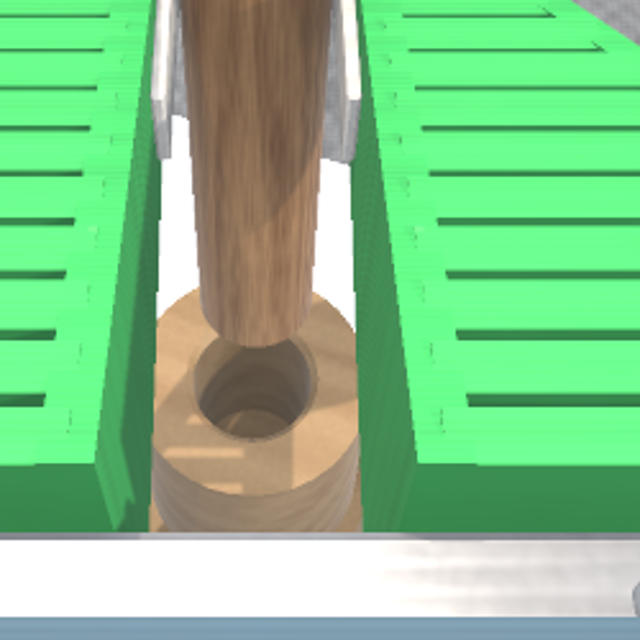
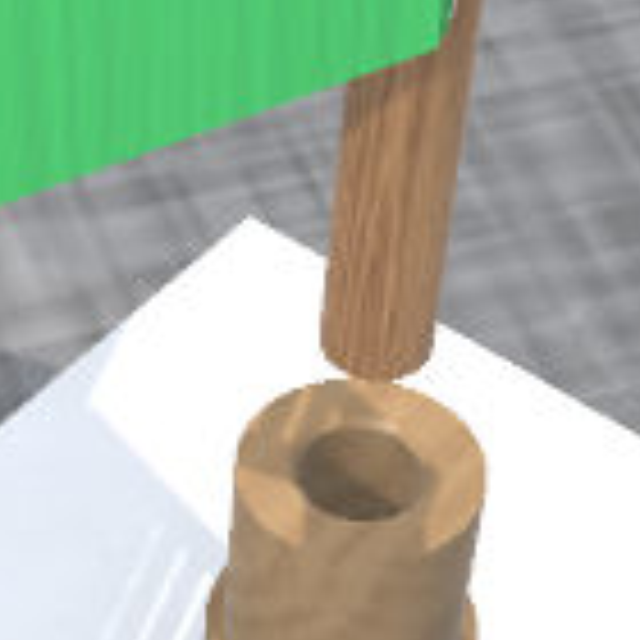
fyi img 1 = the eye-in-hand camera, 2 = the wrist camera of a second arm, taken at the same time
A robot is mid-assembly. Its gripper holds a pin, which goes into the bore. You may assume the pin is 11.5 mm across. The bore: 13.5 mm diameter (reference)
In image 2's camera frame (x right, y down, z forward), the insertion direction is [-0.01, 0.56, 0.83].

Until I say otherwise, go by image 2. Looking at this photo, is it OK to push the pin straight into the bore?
Yes. It's lined up and straight, so push it straight in.
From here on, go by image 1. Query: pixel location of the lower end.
[255, 295]
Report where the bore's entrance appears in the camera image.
[251, 377]
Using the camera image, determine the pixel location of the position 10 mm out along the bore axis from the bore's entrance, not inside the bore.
[251, 335]
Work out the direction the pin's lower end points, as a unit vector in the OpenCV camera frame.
[0.00, 0.67, 0.74]
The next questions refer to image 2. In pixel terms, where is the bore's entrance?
[360, 468]
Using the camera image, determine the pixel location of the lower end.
[376, 340]
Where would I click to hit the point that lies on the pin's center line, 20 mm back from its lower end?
[395, 182]
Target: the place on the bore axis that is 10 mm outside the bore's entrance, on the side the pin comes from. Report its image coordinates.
[369, 399]
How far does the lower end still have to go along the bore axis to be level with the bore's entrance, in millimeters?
18.6 mm
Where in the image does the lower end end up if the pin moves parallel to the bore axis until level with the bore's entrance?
[360, 471]
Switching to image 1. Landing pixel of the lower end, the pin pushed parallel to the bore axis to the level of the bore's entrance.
[255, 377]
